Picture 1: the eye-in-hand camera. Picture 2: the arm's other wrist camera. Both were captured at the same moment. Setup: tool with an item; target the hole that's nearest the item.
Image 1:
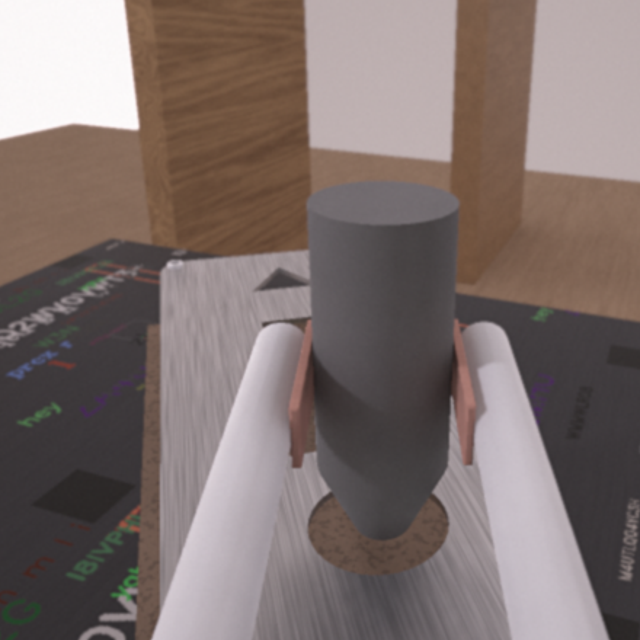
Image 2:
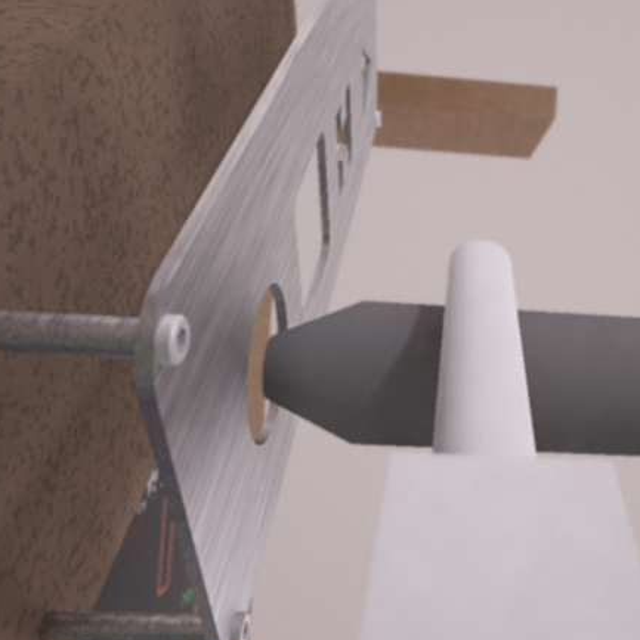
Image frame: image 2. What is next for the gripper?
It's lined up and straight, so push it straight in.
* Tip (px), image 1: (382, 520)
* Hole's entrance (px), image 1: (378, 521)
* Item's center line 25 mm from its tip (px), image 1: (383, 422)
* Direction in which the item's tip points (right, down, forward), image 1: [-0.03, 0.93, 0.36]
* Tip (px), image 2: (270, 367)
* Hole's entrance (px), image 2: (269, 363)
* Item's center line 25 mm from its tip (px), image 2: (402, 373)
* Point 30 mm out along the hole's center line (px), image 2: (427, 371)
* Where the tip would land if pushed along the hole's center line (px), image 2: (269, 366)
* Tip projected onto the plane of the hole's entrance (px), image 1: (382, 521)
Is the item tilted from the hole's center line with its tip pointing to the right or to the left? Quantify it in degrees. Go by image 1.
0 degrees
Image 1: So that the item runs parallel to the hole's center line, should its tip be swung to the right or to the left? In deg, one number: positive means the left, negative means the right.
0
